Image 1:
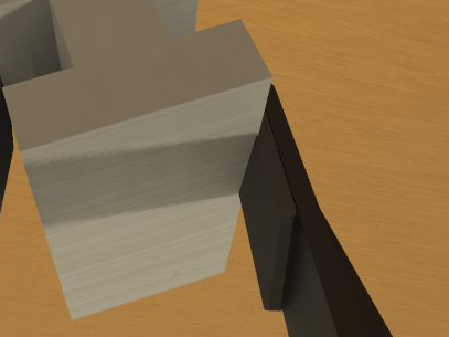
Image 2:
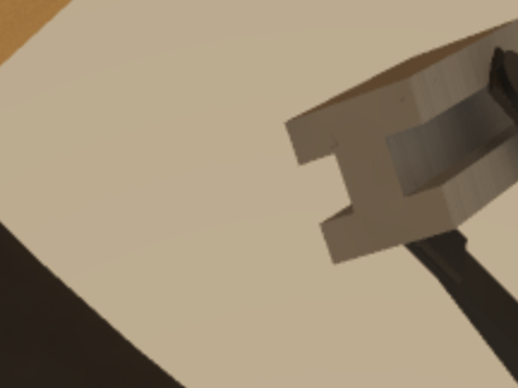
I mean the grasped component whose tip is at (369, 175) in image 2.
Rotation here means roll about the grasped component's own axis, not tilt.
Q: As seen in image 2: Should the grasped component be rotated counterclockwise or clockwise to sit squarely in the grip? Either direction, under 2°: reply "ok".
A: counterclockwise
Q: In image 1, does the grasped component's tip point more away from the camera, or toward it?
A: away
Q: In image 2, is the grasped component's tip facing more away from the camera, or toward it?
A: toward
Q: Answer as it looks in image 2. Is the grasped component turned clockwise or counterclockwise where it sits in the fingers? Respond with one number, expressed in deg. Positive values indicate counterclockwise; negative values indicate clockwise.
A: -18
